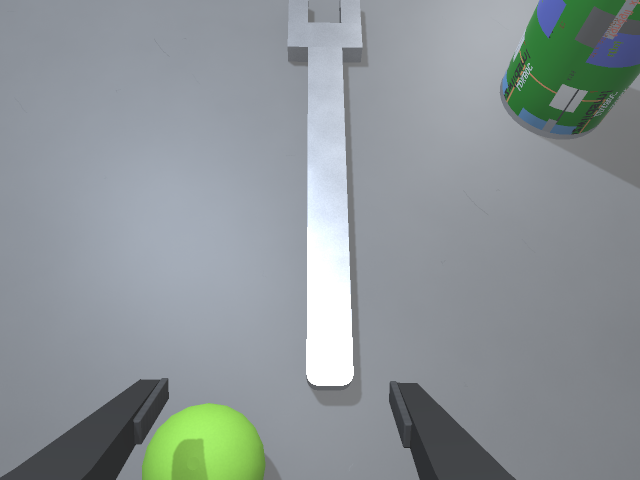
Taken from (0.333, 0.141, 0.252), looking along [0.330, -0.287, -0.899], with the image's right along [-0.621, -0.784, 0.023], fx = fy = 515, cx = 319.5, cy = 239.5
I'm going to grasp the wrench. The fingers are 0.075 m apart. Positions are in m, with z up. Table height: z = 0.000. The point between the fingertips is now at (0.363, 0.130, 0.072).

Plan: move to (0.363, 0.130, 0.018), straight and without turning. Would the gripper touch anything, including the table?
Yes.

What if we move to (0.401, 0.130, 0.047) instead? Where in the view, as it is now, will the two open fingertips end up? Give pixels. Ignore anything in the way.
(134, 322) and (318, 325)

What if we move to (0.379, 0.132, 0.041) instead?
(161, 371) and (347, 374)

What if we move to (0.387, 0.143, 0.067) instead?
(104, 360) and (315, 363)

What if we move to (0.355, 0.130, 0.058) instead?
(187, 412) and (396, 415)

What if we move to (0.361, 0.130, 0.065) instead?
(176, 396) and (390, 399)

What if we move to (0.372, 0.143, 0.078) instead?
(113, 387) and (343, 390)

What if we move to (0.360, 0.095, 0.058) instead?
(260, 342) and (455, 345)
